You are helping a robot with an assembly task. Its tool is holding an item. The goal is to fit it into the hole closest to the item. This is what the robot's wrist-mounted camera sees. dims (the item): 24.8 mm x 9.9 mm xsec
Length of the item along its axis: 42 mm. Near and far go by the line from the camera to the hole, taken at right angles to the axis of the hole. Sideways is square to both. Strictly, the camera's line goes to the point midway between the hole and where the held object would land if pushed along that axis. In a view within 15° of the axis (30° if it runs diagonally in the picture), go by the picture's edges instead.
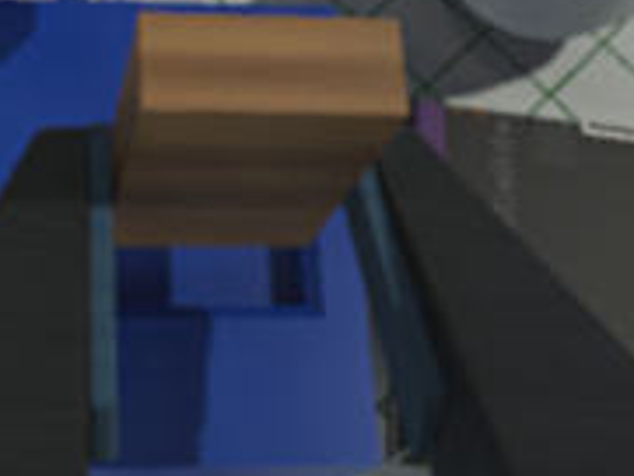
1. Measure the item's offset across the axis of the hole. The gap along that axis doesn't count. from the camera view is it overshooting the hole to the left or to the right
to the left
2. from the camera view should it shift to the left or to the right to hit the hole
to the right
